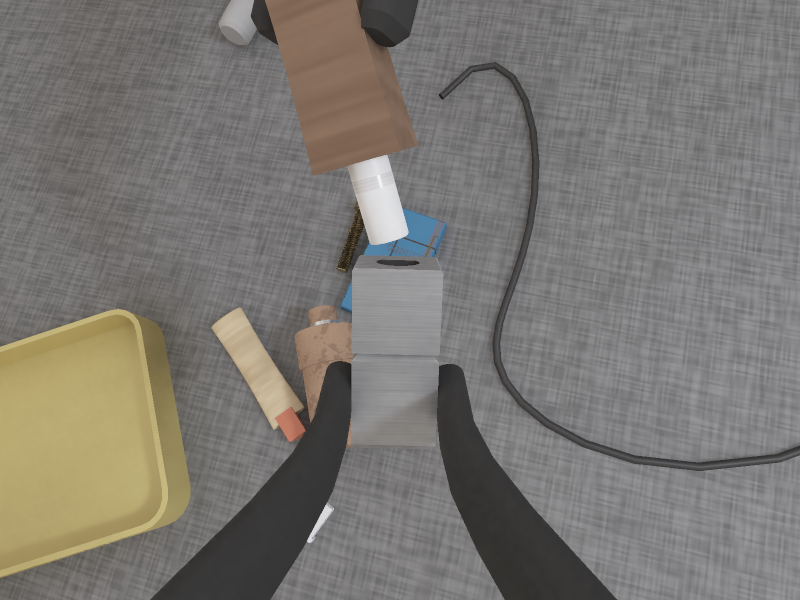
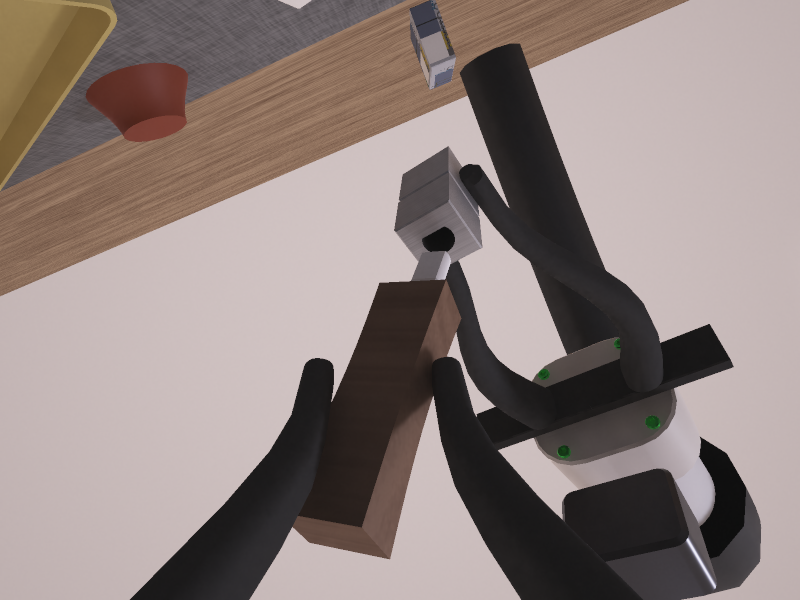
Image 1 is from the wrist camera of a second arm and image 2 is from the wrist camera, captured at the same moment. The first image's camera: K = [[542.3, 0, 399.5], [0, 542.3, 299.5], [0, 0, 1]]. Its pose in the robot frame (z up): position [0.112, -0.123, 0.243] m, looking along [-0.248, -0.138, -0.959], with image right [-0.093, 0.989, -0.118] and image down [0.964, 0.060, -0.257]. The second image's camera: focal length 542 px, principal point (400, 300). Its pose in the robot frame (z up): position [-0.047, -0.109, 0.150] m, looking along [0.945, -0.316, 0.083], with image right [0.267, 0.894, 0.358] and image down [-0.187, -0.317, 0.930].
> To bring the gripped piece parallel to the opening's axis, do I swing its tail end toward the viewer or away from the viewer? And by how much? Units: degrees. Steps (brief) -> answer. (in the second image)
If it were straight, the gripped piece would be seen about 33° from end-on
It's seen about 45° from end-on
Its tail end leans 45 - 33 = 12° away from the viewer, so its tip points toward the viewer
=> 12° toward
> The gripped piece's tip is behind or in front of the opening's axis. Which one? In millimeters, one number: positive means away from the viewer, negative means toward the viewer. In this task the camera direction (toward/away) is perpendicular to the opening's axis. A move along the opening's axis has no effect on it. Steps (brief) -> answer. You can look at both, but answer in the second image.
The second image: tip at (436, 257), opening at (438, 239)
The first image: tip at (389, 239), opening at (398, 262)
Let g be the gap along the axis, d the offset away from the second image's camera, and s the offset to the right in the second image
s ≈ -0.4 mm
In the second image it looks 4.2 mm out along the axis: 0.51 g + 0.86 d = 4.2
In the first image it looks 4.0 mm out along the axis: 0.99 g - 0.14 d - 0.09 s = 4.0
Solving: g = 4.3 mm, d = 2.3 mm
=> 2.3
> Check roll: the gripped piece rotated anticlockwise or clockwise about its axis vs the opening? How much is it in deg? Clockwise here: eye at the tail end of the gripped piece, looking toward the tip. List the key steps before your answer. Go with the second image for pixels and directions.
Across its tip, its midline runs from (422, 258) to (450, 256)
Matched to the opening, that would run from (424, 261) to (448, 253)
So it's rolled about 16° clockwise
=> 16° clockwise
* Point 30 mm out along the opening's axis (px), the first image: (402, 86)
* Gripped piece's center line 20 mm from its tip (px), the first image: (357, 124)
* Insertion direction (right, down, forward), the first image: [-0.03, 0.97, 0.23]
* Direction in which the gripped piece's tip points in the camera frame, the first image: [0.27, 0.93, 0.25]
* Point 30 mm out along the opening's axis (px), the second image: (436, 319)
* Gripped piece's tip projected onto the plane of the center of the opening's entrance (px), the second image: (436, 248)
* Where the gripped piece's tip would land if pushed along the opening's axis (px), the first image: (389, 263)
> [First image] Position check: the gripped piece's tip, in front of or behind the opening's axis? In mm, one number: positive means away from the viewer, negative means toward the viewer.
-1.6
